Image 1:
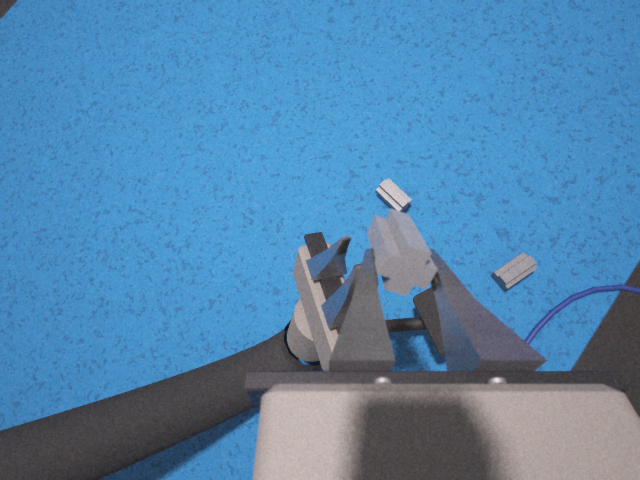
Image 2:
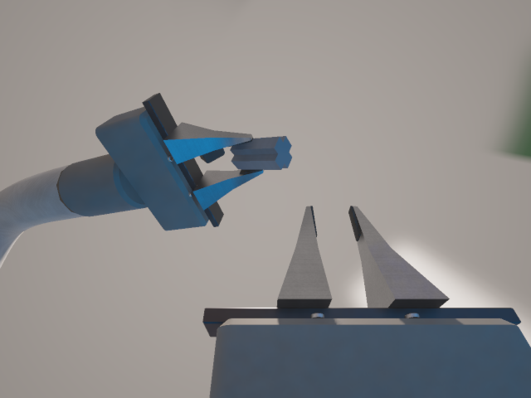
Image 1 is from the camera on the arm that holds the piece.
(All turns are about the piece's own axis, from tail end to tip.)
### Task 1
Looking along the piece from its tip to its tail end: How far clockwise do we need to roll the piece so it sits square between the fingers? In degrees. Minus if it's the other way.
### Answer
+19
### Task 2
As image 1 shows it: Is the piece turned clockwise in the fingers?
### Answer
yes
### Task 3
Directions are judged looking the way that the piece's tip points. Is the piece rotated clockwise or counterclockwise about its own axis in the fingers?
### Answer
clockwise
